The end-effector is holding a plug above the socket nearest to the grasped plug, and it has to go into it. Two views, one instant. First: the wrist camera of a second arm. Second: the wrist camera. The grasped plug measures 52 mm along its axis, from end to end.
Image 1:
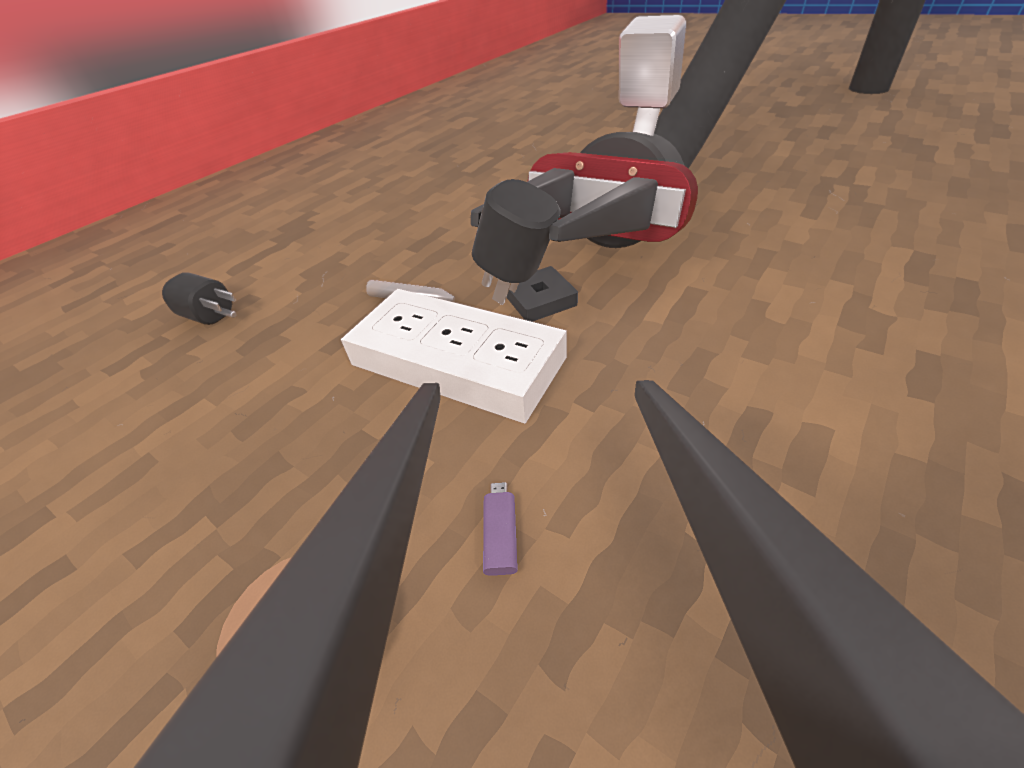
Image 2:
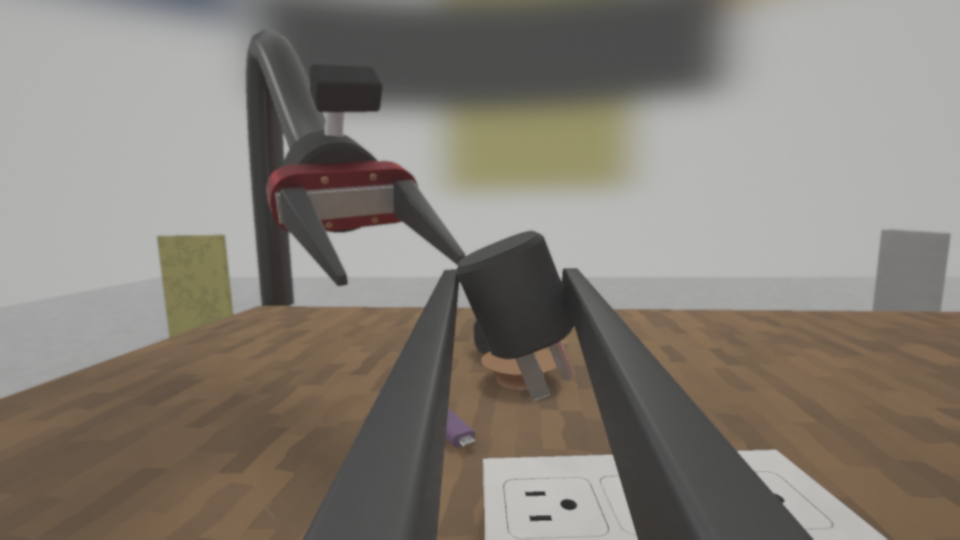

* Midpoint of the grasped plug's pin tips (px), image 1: (495, 290)
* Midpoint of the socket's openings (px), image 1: (508, 349)
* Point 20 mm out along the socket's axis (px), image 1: (505, 321)
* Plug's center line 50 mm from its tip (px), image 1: (523, 204)
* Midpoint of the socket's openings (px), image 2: (552, 504)
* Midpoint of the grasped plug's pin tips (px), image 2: (552, 383)
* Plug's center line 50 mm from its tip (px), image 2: (499, 254)
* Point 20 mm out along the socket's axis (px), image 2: (552, 452)
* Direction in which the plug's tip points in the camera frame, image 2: [0.38, 0.91, 0.18]
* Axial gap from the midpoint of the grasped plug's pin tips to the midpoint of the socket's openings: 43.4 mm
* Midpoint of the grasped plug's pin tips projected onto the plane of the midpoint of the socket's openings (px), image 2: (552, 495)
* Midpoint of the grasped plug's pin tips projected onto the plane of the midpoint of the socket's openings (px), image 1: (503, 354)
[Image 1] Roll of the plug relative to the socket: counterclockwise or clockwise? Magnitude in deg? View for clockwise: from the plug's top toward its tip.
Clockwise, 1°
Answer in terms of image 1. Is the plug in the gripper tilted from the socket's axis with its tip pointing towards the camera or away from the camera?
Away
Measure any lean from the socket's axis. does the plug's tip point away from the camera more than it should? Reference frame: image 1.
yes
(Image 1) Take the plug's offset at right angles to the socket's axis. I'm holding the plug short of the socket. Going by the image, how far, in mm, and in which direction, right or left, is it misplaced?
3.3 mm, left
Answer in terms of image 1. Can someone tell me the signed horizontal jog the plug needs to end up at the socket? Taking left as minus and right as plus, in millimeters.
+3.3 mm
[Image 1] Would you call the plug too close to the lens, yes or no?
Yes
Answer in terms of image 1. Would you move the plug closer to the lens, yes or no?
No
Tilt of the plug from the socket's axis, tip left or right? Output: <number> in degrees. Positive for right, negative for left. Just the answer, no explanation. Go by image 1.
-19
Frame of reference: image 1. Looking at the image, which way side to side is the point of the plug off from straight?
Left
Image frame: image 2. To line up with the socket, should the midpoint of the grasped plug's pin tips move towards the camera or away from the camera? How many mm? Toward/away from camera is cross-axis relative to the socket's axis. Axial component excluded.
Towards, 4.9 mm
